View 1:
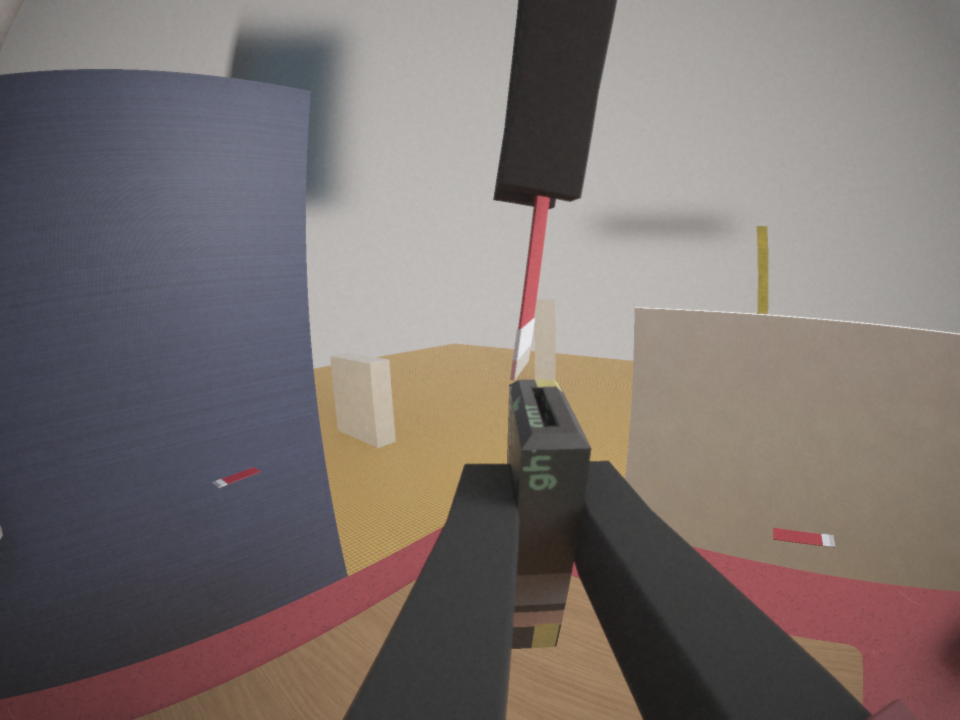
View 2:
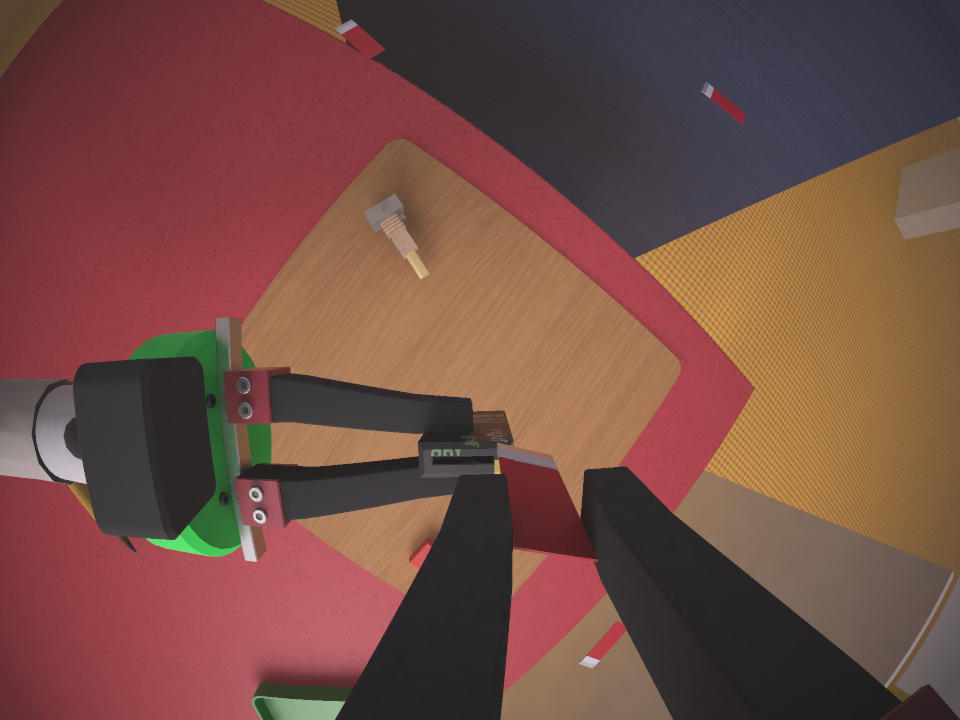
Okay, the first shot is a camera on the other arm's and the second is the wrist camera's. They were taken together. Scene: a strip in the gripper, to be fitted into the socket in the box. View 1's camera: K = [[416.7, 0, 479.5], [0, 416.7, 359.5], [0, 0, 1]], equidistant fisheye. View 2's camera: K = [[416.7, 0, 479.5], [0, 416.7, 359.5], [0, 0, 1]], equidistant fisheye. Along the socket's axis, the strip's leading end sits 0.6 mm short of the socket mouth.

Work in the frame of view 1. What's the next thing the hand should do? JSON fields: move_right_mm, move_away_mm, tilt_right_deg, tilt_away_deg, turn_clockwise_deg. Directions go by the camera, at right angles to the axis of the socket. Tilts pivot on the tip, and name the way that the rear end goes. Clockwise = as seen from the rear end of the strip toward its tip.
{"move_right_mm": 4.7, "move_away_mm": -16.6, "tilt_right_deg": -6, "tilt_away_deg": -2, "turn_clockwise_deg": -17}
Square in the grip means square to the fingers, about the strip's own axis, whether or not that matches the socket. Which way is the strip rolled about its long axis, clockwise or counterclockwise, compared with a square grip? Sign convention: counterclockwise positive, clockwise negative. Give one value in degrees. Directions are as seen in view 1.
-17
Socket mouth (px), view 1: x=543, y=404
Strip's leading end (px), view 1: x=520, y=369
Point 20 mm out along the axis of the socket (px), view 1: x=548, y=287
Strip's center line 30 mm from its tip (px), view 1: x=539, y=225
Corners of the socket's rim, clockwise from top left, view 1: x=531, y=386, x=542, y=386, x=558, y=425, x=544, y=425
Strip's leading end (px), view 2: x=524, y=450
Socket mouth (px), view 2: x=463, y=460
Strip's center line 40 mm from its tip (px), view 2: x=547, y=526
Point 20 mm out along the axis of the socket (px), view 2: x=459, y=484
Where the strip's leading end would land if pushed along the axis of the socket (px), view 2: x=524, y=449
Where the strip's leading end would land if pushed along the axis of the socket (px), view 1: x=519, y=372
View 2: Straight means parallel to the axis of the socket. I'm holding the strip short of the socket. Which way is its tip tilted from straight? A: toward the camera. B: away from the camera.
A
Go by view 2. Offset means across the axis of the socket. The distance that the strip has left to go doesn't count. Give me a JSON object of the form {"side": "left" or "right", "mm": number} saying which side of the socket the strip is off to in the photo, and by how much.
{"side": "right", "mm": 17.2}
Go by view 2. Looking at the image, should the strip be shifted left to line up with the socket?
Yes
